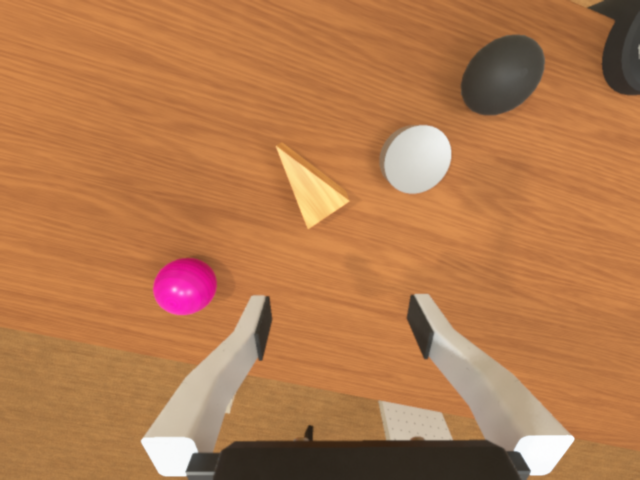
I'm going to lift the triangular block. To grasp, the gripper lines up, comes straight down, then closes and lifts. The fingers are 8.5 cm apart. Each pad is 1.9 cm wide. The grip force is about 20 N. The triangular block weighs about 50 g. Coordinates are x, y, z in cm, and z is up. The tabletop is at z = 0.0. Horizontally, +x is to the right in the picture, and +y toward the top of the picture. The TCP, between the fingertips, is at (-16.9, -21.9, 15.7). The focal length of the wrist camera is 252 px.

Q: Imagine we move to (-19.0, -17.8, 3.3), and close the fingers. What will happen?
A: It's held firmly, and lifts cleanly.

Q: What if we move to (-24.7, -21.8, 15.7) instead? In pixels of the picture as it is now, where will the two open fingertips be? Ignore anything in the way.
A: (146, 305) and (282, 304)

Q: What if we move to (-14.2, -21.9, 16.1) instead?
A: (314, 312) and (455, 311)

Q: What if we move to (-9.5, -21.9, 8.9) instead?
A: (370, 255) and (469, 254)

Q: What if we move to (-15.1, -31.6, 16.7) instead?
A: (302, 418) and (416, 417)

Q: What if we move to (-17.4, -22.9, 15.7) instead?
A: (264, 319) and (397, 318)

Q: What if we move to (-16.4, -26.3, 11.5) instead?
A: (290, 315) and (391, 314)

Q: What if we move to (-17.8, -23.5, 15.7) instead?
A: (259, 326) and (390, 325)

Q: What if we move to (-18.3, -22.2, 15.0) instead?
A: (252, 304) and (383, 302)
